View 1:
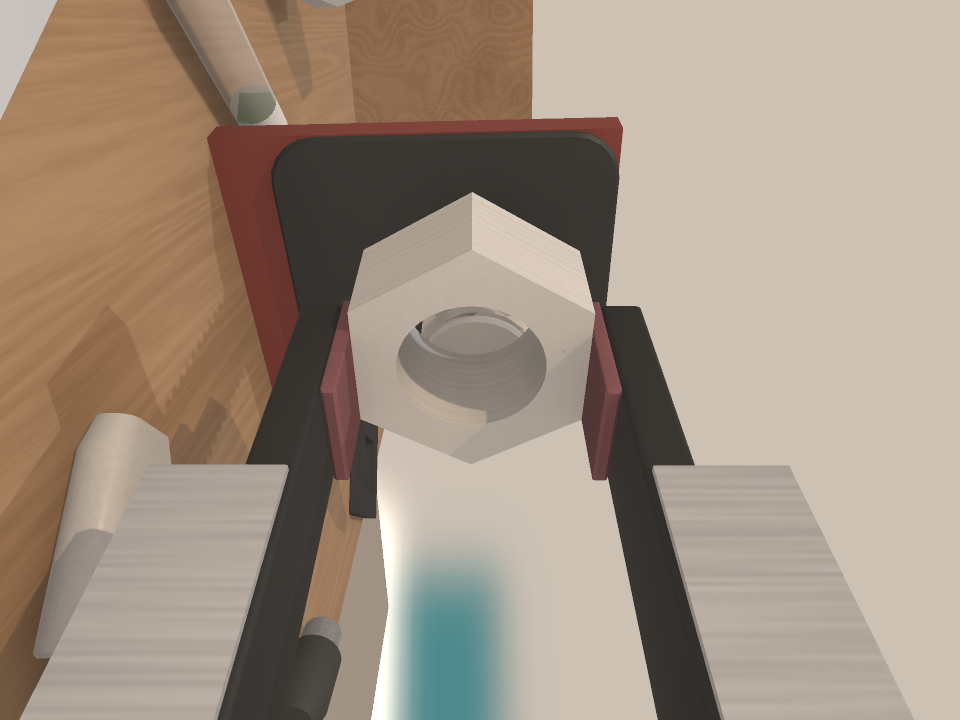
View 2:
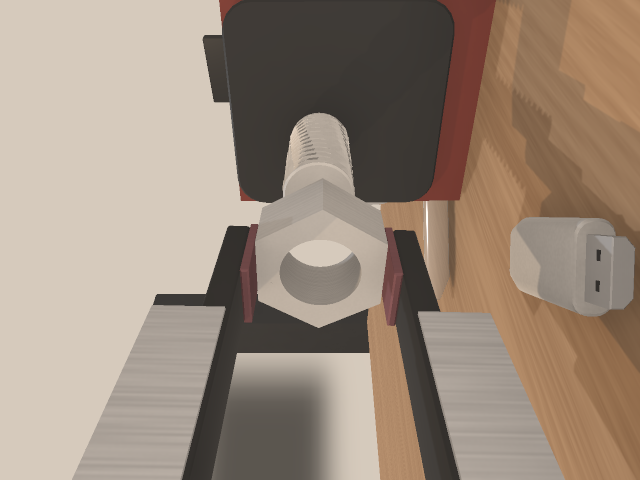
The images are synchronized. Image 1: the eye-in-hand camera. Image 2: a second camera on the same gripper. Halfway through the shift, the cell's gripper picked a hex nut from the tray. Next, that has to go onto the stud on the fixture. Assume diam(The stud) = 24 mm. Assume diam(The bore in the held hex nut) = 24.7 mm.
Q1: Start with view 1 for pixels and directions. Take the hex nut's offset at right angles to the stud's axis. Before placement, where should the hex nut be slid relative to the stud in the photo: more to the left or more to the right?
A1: It should be slid more to the right.
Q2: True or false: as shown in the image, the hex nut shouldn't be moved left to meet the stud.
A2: True
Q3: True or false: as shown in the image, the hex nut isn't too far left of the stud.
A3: False
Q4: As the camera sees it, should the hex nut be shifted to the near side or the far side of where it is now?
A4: the far side
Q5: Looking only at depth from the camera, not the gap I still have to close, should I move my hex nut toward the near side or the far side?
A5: Toward the far side.
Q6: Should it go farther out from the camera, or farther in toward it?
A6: Farther out from the camera, 16 mm.
